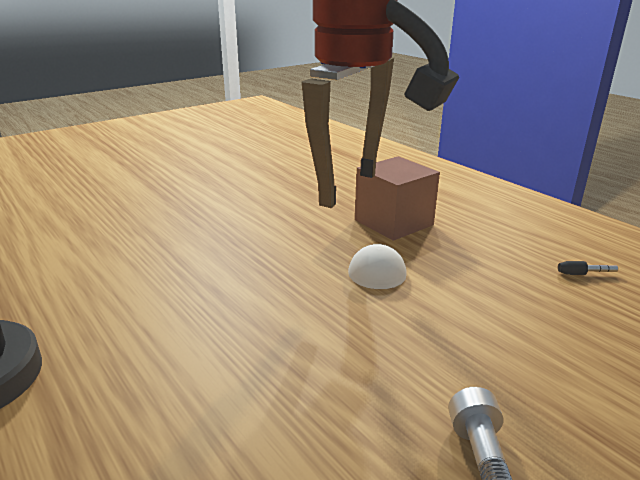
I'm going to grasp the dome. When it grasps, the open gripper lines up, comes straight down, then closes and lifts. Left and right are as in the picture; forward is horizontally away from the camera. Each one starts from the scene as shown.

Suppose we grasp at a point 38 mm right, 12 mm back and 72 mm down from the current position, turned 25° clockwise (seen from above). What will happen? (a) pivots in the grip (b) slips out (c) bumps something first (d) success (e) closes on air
d

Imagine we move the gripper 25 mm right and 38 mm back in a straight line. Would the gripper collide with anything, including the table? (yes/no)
no

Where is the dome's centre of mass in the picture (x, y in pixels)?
[377, 263]

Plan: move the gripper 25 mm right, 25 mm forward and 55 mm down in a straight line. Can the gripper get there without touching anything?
No.

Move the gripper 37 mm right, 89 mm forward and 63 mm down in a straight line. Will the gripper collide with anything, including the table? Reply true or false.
true
